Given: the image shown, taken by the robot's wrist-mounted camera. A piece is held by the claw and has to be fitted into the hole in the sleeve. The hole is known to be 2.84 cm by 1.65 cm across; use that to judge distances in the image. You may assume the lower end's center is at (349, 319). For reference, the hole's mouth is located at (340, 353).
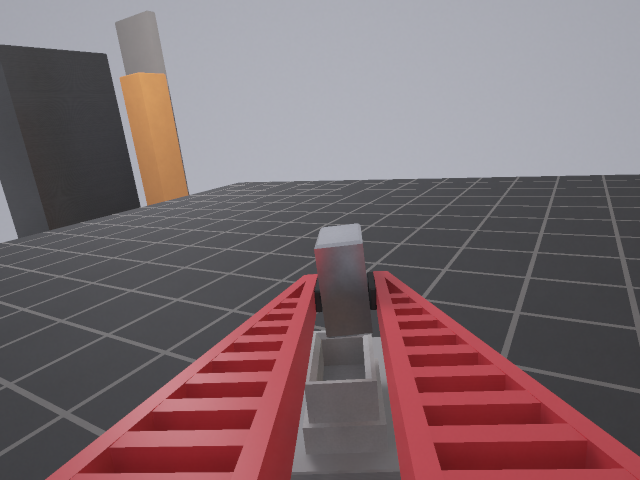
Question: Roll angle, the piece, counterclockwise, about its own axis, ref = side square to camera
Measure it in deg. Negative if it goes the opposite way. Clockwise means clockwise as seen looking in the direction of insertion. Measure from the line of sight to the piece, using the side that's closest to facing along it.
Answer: -3
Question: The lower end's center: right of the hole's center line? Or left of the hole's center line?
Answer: right
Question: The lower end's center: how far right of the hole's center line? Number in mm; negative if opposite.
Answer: 4.3
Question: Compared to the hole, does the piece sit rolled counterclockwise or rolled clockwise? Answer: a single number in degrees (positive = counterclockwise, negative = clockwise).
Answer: 0
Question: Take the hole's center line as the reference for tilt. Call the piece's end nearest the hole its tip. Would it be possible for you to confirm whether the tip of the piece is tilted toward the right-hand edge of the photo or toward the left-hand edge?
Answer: It is tilted toward the right-hand edge.
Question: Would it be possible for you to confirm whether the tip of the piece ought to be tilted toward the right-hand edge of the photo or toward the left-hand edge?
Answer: It ought to be tilted toward the left-hand edge.
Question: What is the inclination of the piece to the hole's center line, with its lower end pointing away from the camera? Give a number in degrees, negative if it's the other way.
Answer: -2
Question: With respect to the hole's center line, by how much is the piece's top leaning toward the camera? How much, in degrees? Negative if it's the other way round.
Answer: -2
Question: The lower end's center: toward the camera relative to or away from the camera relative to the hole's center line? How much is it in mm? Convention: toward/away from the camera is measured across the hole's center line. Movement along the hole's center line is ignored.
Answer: toward, 3.0 mm
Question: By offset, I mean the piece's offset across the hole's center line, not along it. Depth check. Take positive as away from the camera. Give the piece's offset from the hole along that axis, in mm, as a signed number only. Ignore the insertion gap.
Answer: -3.0
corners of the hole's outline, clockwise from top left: (320, 335), (362, 332), (365, 375), (315, 377)
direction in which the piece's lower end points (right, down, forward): [0.13, 0.96, 0.23]
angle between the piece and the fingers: 90°
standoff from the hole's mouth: 14.5 mm
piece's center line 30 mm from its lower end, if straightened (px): (342, 236)
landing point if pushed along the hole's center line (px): (353, 356)
